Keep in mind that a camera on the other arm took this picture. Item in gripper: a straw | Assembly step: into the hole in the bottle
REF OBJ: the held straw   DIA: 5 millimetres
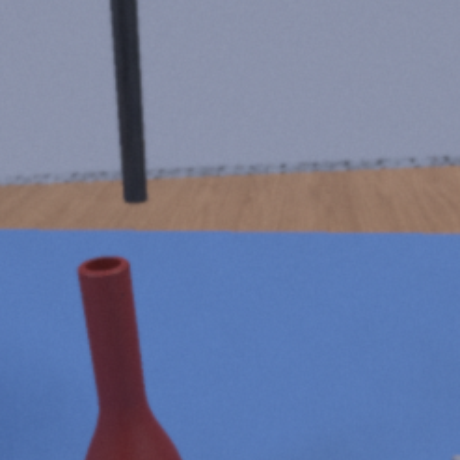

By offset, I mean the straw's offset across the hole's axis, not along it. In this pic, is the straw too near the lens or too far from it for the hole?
Too far

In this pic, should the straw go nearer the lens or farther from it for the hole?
Nearer

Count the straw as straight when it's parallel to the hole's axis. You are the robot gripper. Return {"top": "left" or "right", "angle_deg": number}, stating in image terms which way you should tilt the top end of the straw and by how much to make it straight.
{"top": "left", "angle_deg": 3}

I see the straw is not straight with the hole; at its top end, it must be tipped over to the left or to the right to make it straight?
It must be tipped to the left.

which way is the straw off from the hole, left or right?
right
